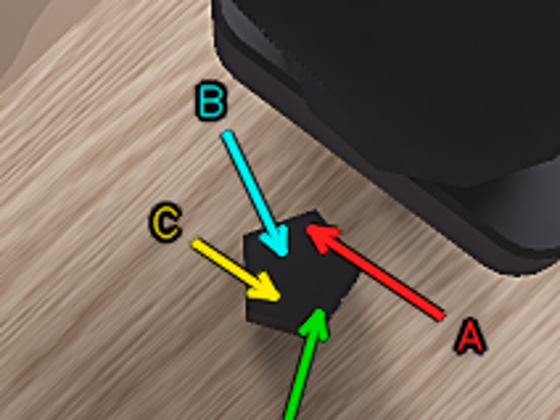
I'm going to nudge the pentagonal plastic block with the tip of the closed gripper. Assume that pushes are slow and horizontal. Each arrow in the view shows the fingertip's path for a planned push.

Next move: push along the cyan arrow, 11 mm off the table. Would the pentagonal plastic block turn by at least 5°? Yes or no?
No
